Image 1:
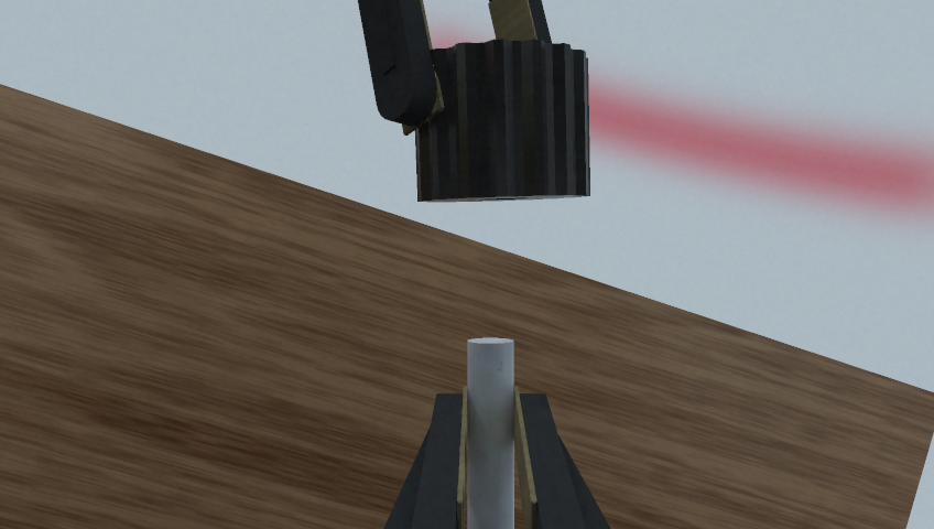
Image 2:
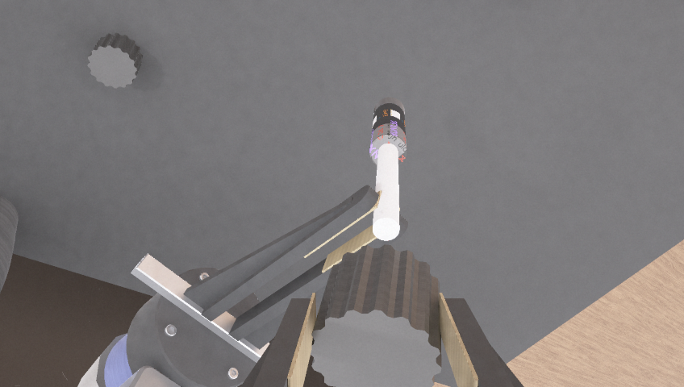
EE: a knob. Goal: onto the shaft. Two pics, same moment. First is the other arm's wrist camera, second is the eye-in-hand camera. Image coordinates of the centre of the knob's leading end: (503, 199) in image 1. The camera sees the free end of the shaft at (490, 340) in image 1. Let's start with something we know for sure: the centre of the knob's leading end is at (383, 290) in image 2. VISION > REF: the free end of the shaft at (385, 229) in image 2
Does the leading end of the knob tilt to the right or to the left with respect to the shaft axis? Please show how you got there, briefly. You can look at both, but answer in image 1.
Leading end at (503, 199)
20 mm back along its center line: (500, 83)
If it were straight, that would be at (503, 85)
The difference has a component of 3.2 px to the left
At about 5.69 px/mm, that's 3.2 / 5.69 = 0.6 mm
Its back end leans asin(0.6 / 20) = 2° that way, so its leading end points to the right
Answer: Right
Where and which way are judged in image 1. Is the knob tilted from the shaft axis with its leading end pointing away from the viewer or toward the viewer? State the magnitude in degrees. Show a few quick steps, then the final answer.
Leading end at (503, 199)
20 mm back along its center line: (500, 83)
If it were straight, that would be at (503, 85)
The difference has a component of 2.3 px toward the viewer
At about 1.58 px/mm, that's 2.3 / 1.58 = 1.5 mm
Its back end leans asin(1.5 / 20) = 4° that way, so its leading end points away from the viewer
Answer: 4° away
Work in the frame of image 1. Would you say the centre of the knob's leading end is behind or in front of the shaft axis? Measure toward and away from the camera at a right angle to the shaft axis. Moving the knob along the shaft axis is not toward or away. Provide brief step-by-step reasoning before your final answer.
Image 1: leading end at (503, 199), shaft at (490, 340)
Image 2: leading end at (383, 290), shaft at (385, 229)
Let g be the gap along the axis, d the offset away from image 1's camera, and s the offset to the right in image 1
s ≈ 2.3 mm
In image 1 it looks 24.9 mm out along the axis: 0.99 g + 0.12 d = 24.9
In image 2 it looks -0.3 mm across the axis (right is positive): 0.73 d + 0.68 s = -0.3
Solving: g = 25.5 mm, d = -2.6 mm
Answer: In front
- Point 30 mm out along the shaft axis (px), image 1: (490, 175)
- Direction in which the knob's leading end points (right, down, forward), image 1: [0.03, 1.00, 0.08]
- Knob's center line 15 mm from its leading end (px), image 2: (377, 331)
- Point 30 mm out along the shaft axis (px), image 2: (384, 291)
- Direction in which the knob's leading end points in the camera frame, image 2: [0.15, -0.49, 0.86]
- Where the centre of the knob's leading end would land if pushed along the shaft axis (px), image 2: (384, 238)
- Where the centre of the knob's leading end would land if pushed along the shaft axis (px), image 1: (503, 342)
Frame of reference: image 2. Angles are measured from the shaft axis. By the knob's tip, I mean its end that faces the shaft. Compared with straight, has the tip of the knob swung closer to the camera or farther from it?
closer
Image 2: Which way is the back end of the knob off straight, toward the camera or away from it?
Away from the camera, by 2°.
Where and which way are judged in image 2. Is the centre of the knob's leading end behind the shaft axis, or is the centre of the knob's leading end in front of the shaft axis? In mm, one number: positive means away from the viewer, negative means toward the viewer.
3.5
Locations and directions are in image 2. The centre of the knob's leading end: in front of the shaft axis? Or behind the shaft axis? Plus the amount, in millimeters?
3.5 mm behind
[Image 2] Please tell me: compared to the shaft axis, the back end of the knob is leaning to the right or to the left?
Left
